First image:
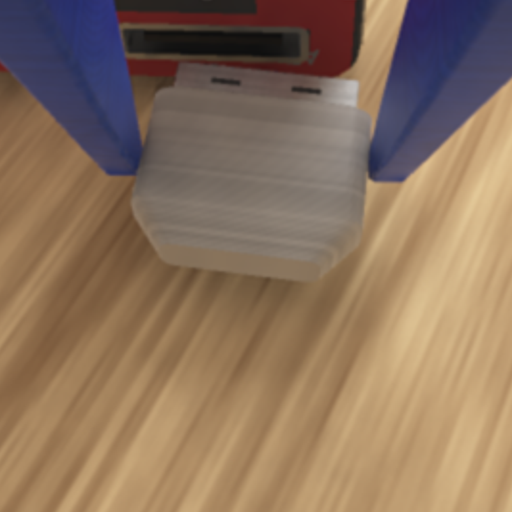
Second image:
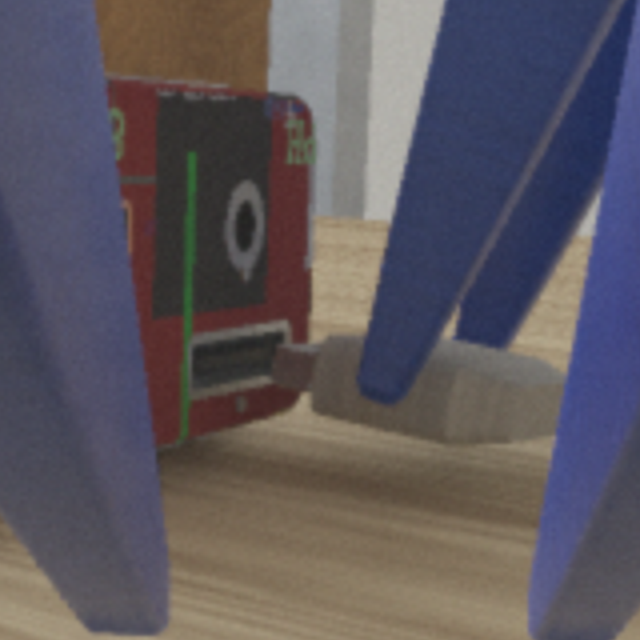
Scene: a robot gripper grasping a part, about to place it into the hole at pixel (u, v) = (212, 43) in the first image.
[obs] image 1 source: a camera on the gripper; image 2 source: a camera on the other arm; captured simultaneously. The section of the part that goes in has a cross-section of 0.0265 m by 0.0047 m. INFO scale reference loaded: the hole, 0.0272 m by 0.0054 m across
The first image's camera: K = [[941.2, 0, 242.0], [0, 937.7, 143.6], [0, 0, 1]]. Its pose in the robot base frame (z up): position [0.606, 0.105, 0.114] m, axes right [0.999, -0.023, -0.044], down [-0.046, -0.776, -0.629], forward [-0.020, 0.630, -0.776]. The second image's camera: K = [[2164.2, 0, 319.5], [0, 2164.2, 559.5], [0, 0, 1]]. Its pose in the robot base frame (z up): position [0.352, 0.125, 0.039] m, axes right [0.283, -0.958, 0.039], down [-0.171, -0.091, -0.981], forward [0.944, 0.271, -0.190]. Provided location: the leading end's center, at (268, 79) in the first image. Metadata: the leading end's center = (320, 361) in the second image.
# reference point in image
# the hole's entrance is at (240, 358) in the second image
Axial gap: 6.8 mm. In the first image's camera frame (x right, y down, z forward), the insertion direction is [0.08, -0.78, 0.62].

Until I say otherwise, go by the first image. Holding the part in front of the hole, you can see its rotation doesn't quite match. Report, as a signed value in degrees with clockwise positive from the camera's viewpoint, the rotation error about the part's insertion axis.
+3 degrees
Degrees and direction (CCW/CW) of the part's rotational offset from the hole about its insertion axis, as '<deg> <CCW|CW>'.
3 CW
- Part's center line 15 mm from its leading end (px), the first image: (254, 166)
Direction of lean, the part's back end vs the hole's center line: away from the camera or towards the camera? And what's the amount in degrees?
7° away
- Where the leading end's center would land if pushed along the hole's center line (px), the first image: (271, 46)
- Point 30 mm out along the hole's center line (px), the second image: (477, 377)
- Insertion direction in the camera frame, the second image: [-0.92, -0.11, 0.37]
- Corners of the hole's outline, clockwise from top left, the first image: (121, 28), (301, 32), (301, 57), (126, 53)
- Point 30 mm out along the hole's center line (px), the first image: (189, 203)
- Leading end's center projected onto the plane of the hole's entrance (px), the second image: (270, 357)
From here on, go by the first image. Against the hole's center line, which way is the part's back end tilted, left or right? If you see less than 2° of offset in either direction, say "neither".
Left
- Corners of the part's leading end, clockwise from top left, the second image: (275, 343), (368, 340), (362, 377), (268, 383)
